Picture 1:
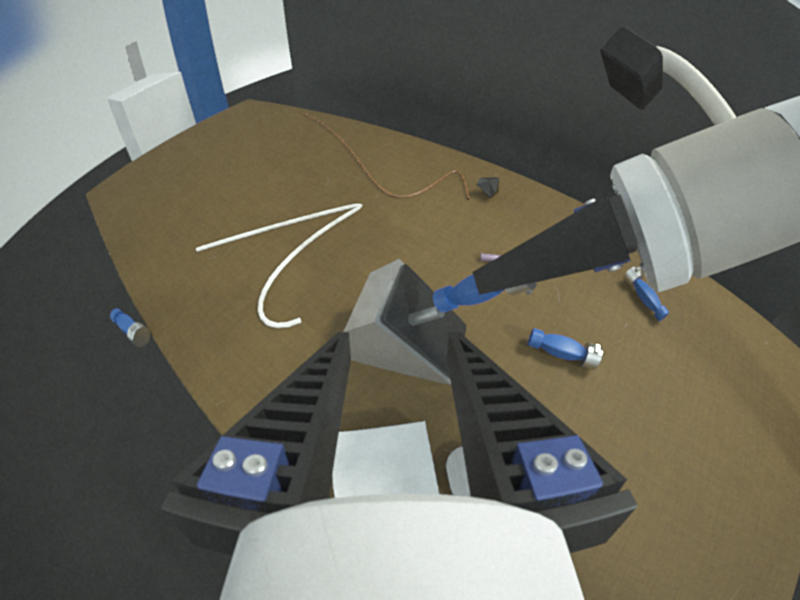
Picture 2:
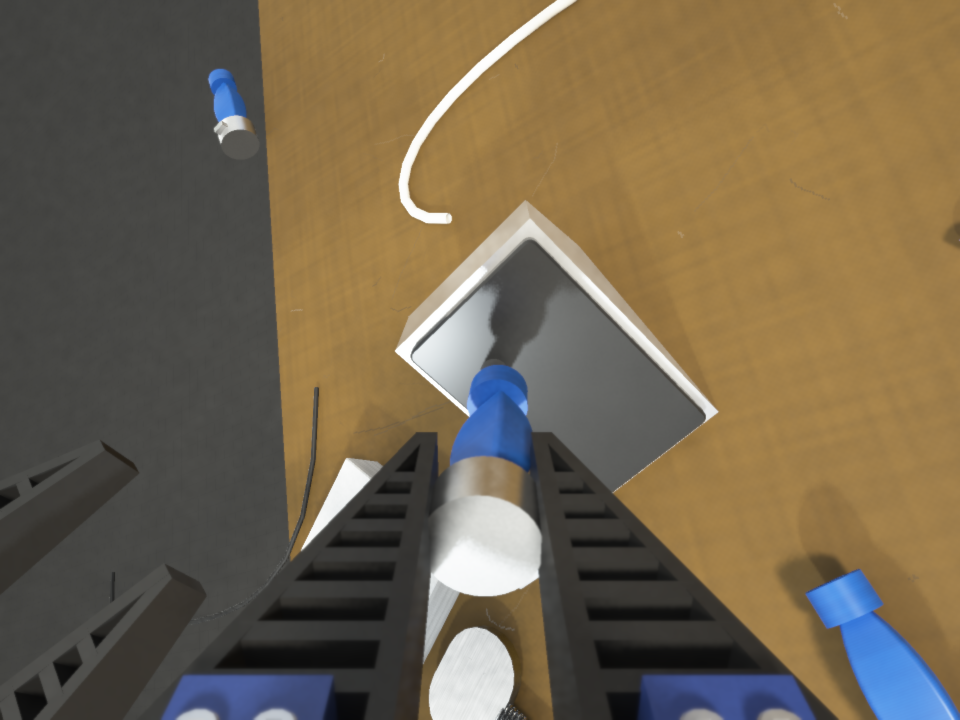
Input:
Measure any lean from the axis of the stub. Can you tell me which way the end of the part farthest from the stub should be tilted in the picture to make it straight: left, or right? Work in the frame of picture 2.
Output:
Right
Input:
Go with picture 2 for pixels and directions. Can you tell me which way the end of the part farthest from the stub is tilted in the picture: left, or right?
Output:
Left
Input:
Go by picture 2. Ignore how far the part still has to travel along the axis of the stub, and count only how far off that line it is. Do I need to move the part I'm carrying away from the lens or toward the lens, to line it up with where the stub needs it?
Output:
I need to move it away from the lens.
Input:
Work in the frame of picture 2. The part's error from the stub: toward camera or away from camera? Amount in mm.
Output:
Toward camera, 6.5 mm.
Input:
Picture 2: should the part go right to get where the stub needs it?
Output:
no
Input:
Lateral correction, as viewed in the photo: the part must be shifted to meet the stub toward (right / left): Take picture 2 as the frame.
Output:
Left
